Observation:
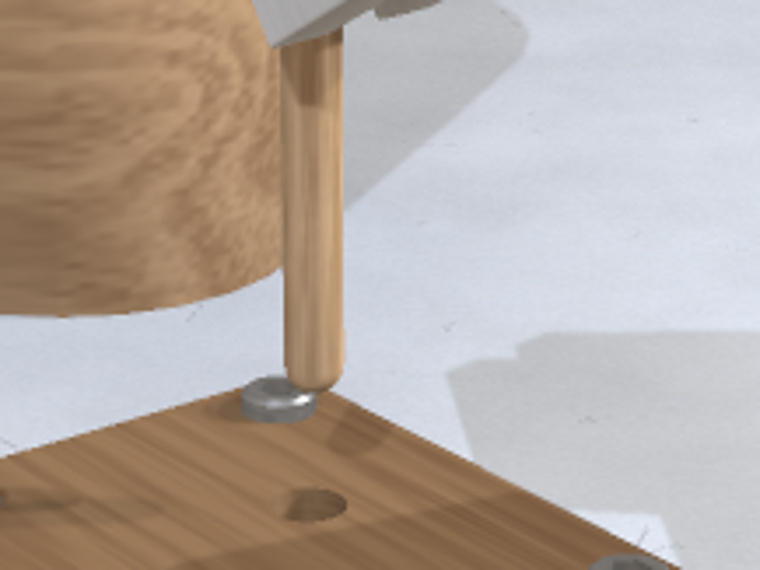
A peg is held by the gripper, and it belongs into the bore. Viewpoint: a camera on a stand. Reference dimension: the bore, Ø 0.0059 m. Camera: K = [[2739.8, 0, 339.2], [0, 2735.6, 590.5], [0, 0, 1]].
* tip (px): (314,390)
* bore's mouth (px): (307,504)
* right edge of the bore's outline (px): (347,504)
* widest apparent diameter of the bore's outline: 80 px
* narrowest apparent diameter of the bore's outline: 34 px
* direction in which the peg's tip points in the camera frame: [0.00, 0.89, 0.45]

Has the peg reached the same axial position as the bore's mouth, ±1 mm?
no
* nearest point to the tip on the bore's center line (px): (306,393)
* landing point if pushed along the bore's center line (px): (315,501)
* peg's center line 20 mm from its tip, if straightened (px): (312,122)

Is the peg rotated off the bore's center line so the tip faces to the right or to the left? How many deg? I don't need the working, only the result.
0 degrees

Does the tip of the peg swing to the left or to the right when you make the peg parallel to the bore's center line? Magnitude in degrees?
0 degrees
